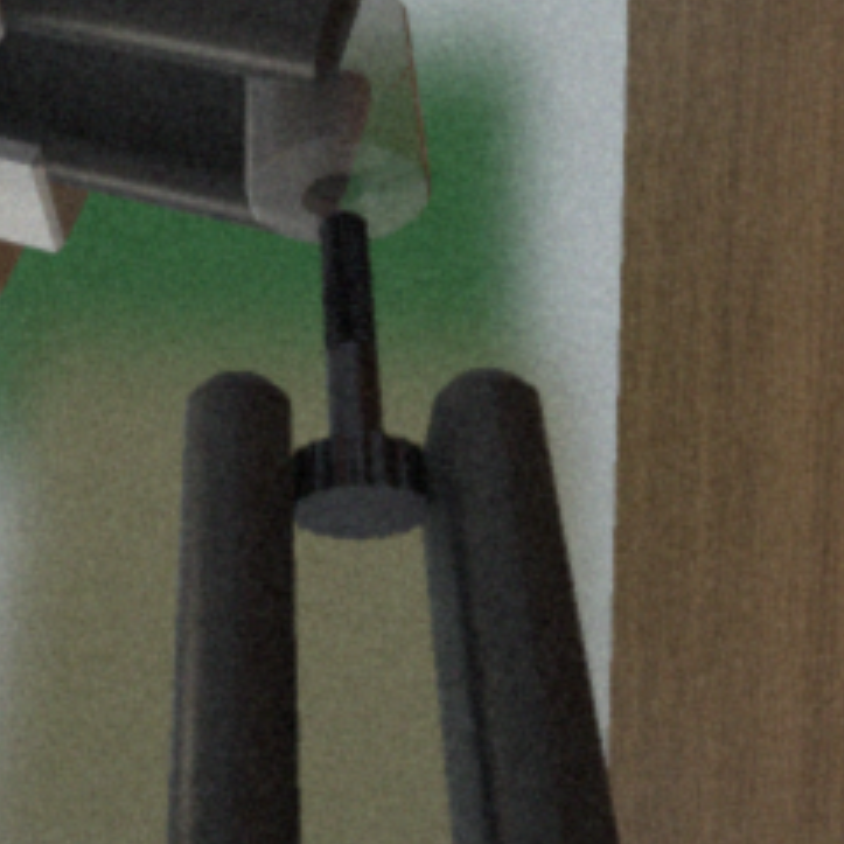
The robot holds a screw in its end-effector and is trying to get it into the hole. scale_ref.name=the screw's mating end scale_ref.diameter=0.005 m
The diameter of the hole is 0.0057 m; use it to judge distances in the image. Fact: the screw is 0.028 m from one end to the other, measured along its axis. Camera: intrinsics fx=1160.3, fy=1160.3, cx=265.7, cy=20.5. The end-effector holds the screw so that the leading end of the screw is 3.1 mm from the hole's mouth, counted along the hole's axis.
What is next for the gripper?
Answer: It's lined up and straight, so slide it straight in.
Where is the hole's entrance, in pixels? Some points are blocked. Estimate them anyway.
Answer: x=339, y=196
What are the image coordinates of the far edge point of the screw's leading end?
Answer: x=344, y=236
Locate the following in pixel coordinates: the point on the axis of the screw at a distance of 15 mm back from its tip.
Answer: x=352, y=362
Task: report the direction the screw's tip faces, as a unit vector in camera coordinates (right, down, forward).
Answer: [-0.01, -0.72, 0.69]
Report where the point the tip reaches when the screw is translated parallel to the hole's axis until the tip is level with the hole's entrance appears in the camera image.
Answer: x=341, y=197
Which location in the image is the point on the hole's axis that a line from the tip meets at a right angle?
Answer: x=341, y=222
